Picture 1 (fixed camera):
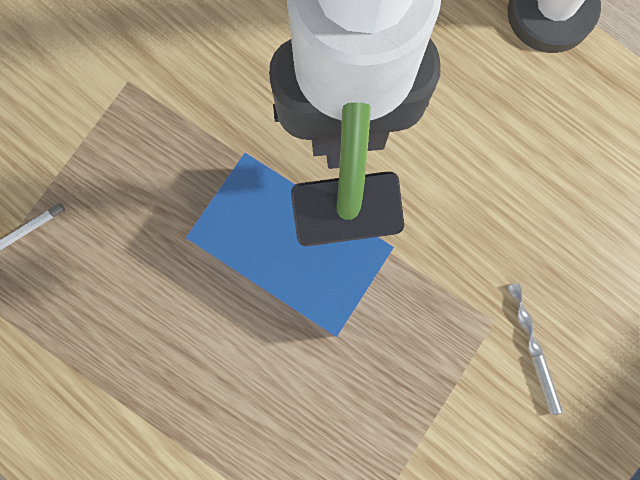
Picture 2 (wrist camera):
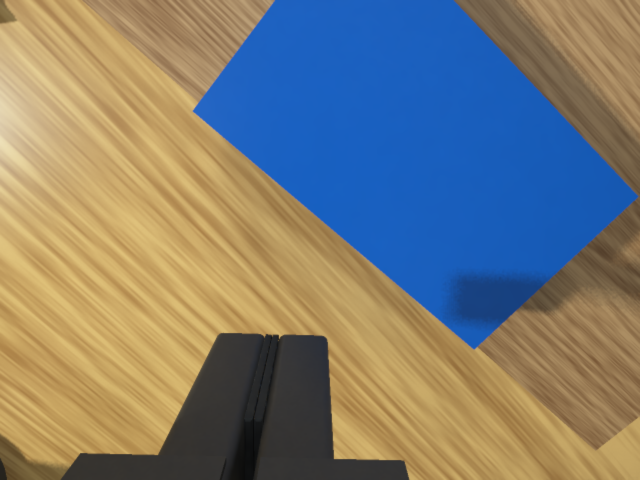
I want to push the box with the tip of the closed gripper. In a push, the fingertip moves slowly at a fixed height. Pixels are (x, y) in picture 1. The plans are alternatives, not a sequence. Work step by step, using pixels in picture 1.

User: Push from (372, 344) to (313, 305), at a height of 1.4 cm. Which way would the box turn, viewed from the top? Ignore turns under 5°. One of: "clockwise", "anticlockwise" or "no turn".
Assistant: Center of mass: (291, 246)
Looking along the push, its line passes 3.5 cm left of the center of mass.
Pushing on the left turns it clockwise.
Answer: clockwise

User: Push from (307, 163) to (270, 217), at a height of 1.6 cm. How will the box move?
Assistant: Center of mass: (291, 246)
Looking along the push, its line passes 3.4 cm right of the center of mass.
Pushing on the right turns it counterclockwise.
Answer: It slides, and turns counterclockwise by about 25° (seen from above).

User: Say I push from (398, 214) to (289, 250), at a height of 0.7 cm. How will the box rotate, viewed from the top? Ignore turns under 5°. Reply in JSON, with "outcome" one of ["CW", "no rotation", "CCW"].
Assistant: Center of mass: (291, 246)
The line of the push goes through the center of mass.
The fingertip meets that side 39° from head-on, so it slides along it, and the force ends up left of the center of mass.
That turns it clockwise.
Answer: {"outcome": "CW"}
